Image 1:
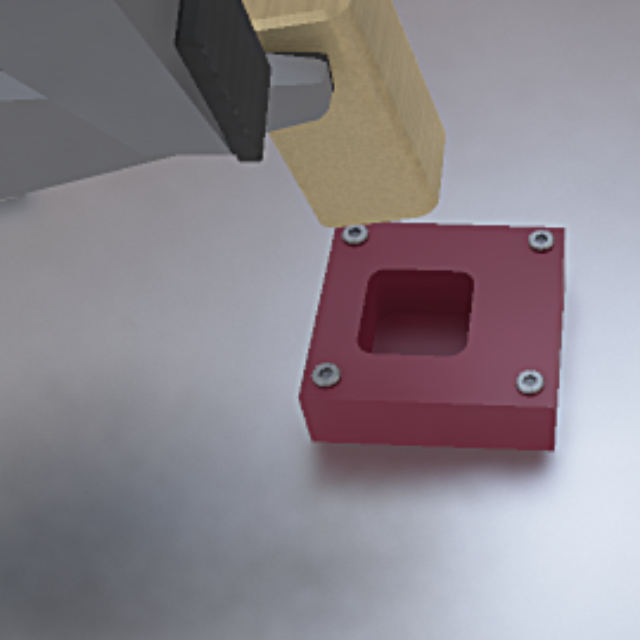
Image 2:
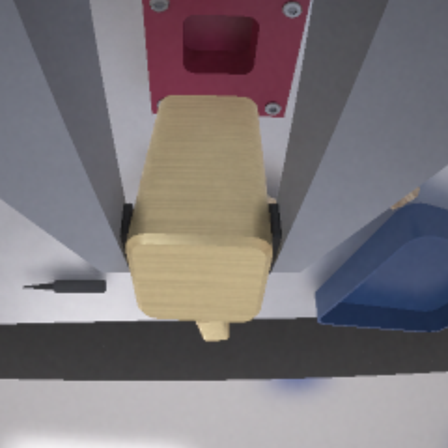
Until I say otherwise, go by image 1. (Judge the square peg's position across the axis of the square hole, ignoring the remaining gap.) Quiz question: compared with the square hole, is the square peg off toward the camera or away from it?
Toward it

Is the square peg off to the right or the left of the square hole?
It's off to the left.

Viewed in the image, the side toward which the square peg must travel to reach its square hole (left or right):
Right

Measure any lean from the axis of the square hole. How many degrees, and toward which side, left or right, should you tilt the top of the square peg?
12 degrees, right

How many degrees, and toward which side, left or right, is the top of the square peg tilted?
12 degrees, left
